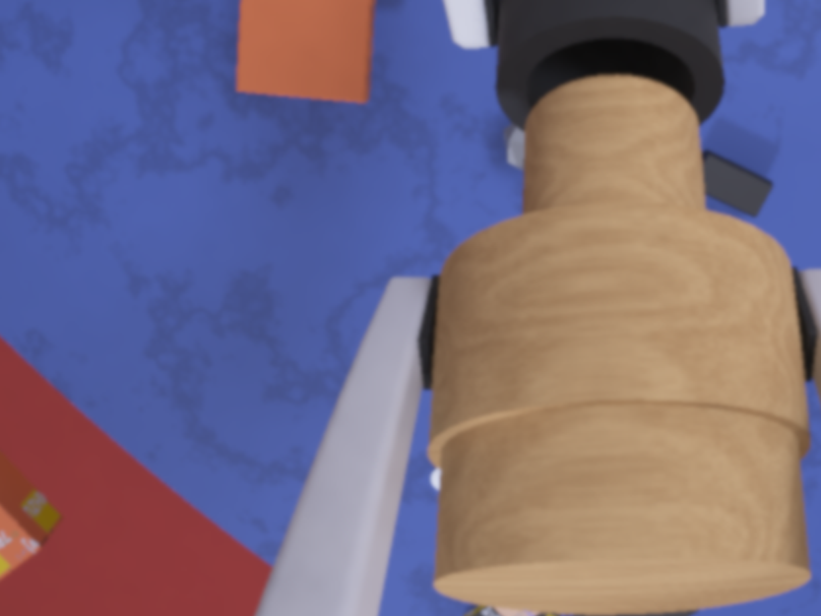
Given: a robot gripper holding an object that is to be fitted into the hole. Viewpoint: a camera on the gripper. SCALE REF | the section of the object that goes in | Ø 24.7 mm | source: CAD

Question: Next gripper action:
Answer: It's lined up and straight, so slide it straight in.
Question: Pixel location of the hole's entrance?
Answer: (610, 91)
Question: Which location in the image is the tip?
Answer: (611, 125)
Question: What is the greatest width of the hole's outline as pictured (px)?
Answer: 169
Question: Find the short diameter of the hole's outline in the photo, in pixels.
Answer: 101
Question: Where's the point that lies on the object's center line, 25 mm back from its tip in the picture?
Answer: (615, 282)
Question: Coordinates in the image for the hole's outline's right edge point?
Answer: (695, 88)
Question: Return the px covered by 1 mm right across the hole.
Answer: 6.8
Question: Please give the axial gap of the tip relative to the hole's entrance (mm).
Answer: 6.0
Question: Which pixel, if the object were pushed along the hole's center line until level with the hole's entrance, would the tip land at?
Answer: (610, 91)
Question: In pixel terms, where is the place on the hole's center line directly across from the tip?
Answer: (611, 125)
